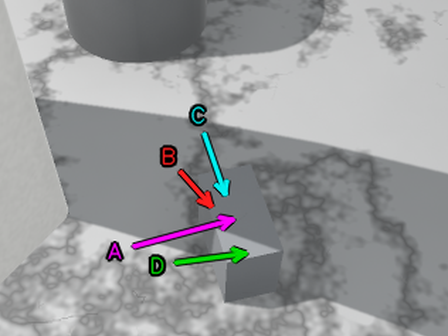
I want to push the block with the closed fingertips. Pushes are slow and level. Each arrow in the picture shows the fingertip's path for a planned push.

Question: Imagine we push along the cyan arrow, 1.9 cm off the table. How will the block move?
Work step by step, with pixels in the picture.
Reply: The push goes from (204, 134) to (225, 193).
In the picture, it goes mostly down.
The center of mass is at (237, 234). Projected to the push's height, it's at (237, 229).
The push's line passes through the center of mass.
Pushing down, through the center of mass, slides it with almost no turn.
Answer: It slides along with almost no turn.
